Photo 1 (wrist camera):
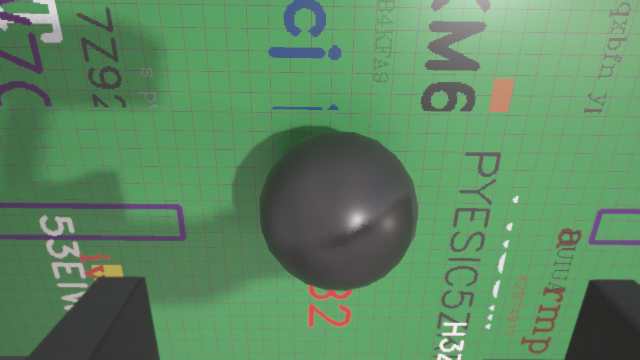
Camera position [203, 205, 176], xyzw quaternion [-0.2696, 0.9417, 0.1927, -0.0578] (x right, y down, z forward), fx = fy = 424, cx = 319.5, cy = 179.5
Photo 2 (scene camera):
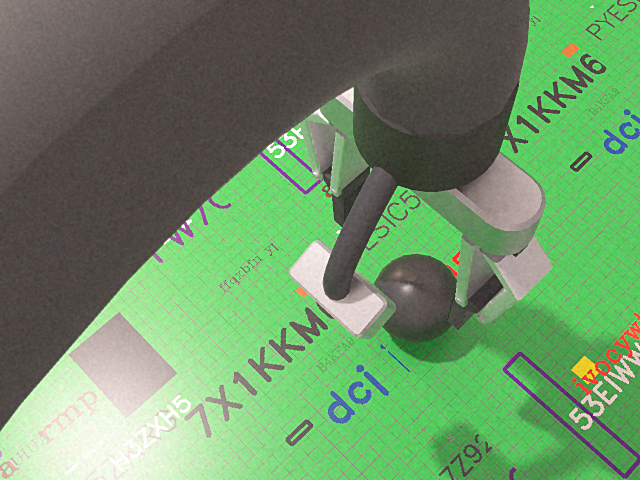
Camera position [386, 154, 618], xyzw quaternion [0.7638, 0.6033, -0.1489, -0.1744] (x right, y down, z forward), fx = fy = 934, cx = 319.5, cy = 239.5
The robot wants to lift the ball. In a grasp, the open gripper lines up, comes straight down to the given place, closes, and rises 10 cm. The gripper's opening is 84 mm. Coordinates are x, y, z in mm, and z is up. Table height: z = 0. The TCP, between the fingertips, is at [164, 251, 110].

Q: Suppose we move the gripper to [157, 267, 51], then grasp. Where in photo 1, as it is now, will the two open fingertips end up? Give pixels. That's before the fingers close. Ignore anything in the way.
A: [215, 240] and [460, 242]

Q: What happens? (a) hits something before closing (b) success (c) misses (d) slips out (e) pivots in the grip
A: d

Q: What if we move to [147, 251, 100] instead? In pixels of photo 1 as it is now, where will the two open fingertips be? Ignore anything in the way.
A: [238, 324] and [604, 327]

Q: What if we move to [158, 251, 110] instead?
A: [180, 335] and [594, 337]

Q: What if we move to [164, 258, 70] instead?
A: [192, 243] and [481, 245]
